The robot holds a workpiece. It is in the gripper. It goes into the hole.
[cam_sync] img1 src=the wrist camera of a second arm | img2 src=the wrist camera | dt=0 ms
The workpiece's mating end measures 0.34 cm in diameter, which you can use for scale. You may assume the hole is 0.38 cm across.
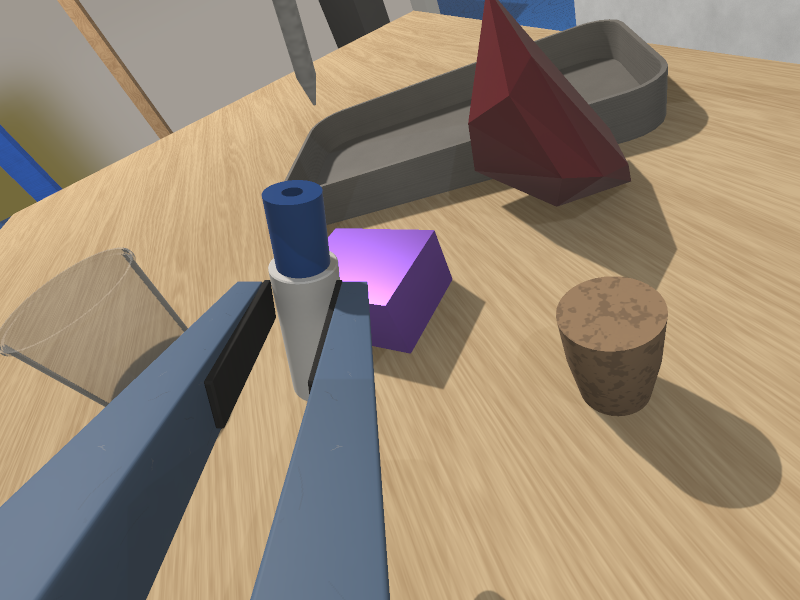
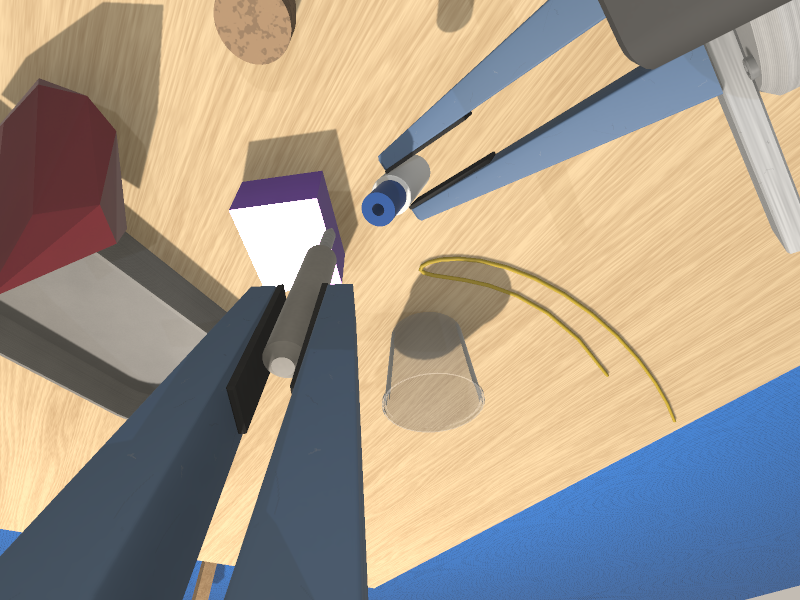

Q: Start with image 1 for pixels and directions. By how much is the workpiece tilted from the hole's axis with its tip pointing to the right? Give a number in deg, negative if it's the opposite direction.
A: 11
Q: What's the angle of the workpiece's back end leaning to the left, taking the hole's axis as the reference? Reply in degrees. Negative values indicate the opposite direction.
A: 11
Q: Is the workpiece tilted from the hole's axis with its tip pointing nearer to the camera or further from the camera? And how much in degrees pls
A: 10 degrees further
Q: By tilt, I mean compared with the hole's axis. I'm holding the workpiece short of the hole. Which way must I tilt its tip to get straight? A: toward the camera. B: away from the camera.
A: A
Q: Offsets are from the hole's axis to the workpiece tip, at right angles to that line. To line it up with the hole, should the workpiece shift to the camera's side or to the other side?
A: the camera's side
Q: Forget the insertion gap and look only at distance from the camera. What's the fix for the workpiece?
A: Move it toward the camera.
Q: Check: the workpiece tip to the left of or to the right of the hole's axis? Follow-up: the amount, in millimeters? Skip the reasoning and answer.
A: 5.8 mm right
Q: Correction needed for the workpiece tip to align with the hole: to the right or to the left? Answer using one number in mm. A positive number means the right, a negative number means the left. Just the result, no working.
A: -5.8
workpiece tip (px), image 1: (314, 104)
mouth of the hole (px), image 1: (292, 191)
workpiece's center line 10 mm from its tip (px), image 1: (296, 44)
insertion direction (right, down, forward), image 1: [0.00, 0.79, 0.61]
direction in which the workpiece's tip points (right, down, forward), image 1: [0.14, 0.64, 0.76]
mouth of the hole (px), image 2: (378, 209)
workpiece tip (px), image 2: (331, 228)
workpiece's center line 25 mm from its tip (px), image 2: (319, 265)
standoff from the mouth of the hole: 11.9 mm
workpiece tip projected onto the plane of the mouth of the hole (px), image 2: (346, 215)
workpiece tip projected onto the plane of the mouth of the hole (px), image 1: (321, 170)
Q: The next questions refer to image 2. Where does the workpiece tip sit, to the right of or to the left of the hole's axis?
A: left
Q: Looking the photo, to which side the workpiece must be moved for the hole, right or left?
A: Right
